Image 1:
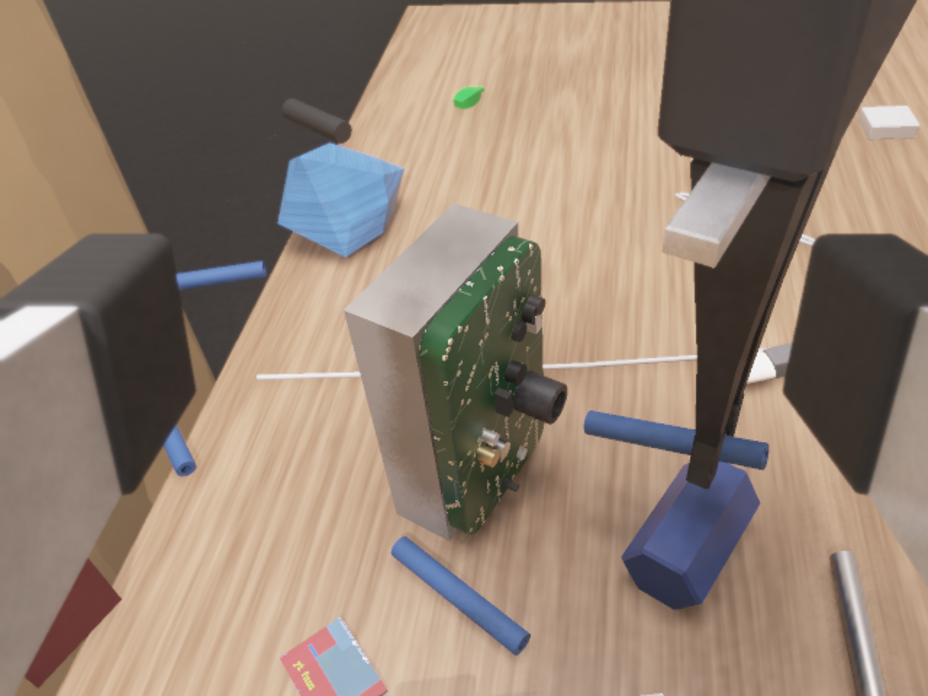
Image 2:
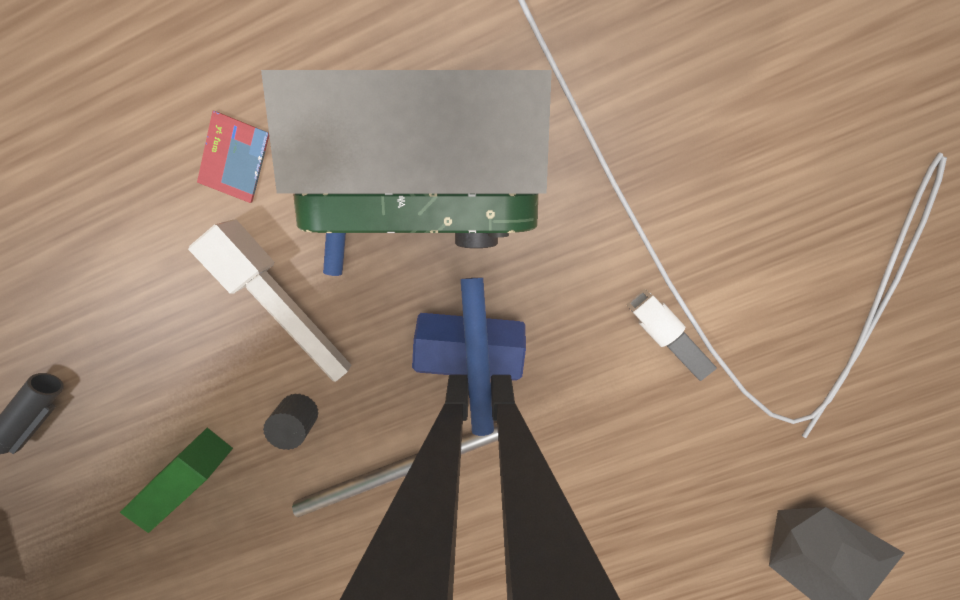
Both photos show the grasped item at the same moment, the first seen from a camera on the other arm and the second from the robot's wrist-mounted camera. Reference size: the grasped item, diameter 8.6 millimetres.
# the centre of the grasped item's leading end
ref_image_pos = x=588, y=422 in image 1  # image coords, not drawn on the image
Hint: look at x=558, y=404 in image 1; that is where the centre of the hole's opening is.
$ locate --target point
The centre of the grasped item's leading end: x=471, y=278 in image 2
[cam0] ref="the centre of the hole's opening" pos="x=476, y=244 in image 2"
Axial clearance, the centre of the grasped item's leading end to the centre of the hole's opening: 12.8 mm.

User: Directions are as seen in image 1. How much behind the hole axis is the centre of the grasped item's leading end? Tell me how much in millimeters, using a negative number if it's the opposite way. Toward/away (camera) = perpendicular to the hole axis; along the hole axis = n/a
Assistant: -0.5
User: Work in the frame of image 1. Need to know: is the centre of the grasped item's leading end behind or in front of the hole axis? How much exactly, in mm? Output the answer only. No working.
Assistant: 0.5 mm in front
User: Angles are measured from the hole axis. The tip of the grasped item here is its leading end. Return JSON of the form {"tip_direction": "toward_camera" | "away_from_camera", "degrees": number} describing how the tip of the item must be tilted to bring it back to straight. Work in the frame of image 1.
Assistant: {"tip_direction": "toward_camera", "degrees": 7.1}
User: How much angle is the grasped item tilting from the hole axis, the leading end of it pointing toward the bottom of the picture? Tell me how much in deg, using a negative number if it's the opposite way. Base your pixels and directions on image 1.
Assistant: 10.4
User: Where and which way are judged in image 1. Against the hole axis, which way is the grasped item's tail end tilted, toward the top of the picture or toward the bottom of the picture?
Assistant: up
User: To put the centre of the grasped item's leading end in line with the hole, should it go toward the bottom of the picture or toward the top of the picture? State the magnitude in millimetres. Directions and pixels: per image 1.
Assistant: 1.8 mm up
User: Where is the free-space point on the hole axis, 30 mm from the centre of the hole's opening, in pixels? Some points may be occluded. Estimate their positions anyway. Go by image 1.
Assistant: x=637, y=436
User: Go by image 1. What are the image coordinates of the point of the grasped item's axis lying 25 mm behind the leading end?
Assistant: x=658, y=435
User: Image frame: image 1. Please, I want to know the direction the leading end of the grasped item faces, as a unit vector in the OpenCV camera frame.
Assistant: [-0.84, -0.13, 0.52]
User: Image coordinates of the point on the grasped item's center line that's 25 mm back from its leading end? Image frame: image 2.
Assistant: x=476, y=344
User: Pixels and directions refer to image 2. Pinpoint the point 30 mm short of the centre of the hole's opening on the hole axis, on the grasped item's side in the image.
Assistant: x=476, y=322
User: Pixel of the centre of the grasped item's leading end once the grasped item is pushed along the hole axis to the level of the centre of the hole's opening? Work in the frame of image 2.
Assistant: x=471, y=244
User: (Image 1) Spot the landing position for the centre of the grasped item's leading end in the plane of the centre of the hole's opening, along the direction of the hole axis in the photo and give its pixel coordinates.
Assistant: x=556, y=409
